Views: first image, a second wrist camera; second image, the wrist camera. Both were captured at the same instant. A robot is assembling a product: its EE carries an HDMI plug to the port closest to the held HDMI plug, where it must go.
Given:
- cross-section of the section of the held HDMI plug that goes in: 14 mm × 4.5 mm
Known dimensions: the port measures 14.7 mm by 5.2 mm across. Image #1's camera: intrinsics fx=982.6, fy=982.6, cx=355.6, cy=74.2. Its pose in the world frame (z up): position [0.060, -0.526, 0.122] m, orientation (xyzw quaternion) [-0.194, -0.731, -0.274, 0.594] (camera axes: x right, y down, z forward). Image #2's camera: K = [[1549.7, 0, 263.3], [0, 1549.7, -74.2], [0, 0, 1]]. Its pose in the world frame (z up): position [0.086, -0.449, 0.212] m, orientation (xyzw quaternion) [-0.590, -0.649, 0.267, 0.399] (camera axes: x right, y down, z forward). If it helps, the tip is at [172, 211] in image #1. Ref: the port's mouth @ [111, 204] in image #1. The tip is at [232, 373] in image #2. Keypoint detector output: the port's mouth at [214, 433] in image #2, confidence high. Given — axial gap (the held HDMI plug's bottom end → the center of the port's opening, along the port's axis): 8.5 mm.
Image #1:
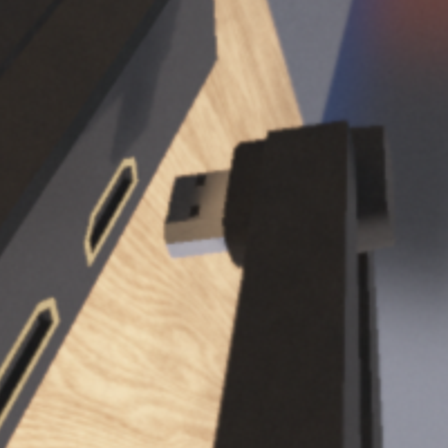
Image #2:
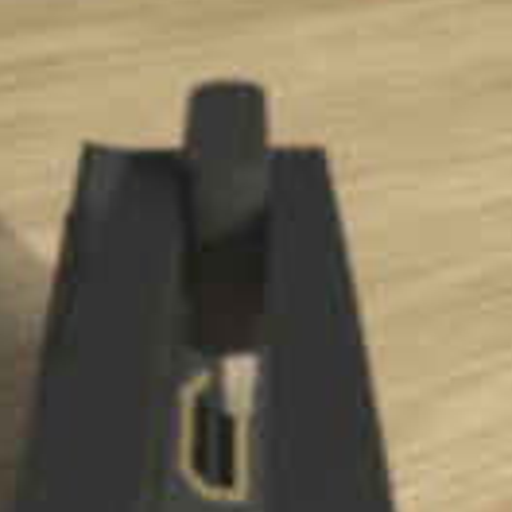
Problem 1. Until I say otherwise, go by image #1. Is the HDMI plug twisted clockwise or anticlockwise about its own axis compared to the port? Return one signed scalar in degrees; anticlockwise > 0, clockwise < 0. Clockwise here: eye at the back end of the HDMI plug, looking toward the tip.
-3

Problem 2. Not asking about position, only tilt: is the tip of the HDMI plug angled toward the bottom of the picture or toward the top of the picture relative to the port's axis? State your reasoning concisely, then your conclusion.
Tip at [172, 211]
30 mm back along its center line: [384, 183]
If it were straight, that would be at [382, 253]
The difference has a component of 68.4 px toward the top of the picture
At about 7.39 px/mm, that's 68.4 / 7.39 = 9.3 mm
Its back end leans asin(9.3 / 30) = 18° that way, so its tip points toward the bottom of the picture
Answer: Down

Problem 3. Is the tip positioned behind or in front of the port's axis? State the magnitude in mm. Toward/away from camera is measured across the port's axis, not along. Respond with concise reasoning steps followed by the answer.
Image #1: tip at [172, 211], port at [111, 204]
Image #2: tip at [232, 373], port at [214, 433]
Let g be the gap along the axis, d the offset away from image #1's camera, and s the offset downward in image #1
s ≈ -0.7 mm
In image #1 it looks 8.4 mm out along the axis: 0.94 g + 0.35 d = 8.4
In image #2 it looks 0.2 mm across the axis (right is positive): 0.61 d + 0.8 s = 0.2
Solving: g = 8.5 mm, d = 1.2 mm
Answer: Behind, 1.2 mm
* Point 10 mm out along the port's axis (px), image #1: [178, 217]
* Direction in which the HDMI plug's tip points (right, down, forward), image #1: [-0.99, 0.14, 0.10]
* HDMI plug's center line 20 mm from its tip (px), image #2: [228, 213]
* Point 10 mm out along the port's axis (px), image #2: [231, 373]
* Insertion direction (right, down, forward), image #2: [-0.20, 0.82, 0.54]
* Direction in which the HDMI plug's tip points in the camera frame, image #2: [0.02, 0.94, 0.35]
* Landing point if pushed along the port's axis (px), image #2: [218, 423]
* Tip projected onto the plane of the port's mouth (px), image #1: [115, 199]

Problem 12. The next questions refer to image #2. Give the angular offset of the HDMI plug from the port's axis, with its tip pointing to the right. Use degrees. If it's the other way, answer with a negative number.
15

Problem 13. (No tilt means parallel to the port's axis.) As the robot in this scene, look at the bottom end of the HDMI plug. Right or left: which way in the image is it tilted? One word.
right

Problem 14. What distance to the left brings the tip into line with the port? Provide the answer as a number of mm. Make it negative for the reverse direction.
0.2
